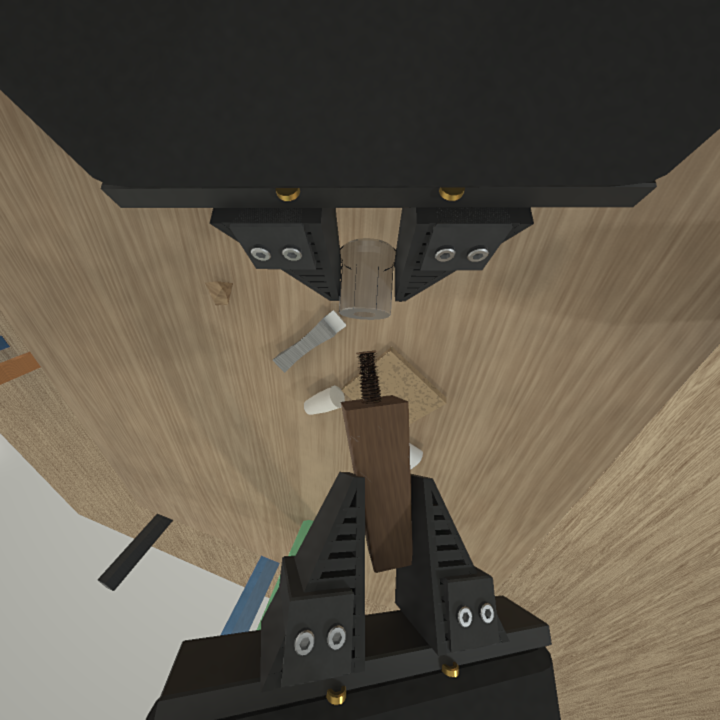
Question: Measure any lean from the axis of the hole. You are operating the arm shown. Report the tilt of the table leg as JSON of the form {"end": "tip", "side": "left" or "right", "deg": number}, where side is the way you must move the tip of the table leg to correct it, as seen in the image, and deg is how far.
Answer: {"end": "tip", "side": "right", "deg": 9.7}
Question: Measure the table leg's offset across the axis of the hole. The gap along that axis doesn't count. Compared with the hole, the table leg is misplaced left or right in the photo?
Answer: Right
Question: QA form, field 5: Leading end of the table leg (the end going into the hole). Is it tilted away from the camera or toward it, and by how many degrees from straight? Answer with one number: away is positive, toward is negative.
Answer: -2.7°
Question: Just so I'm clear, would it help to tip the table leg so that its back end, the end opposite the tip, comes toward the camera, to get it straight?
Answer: Yes
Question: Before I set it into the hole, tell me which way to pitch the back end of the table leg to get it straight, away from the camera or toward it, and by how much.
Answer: Toward the camera by 2.7°
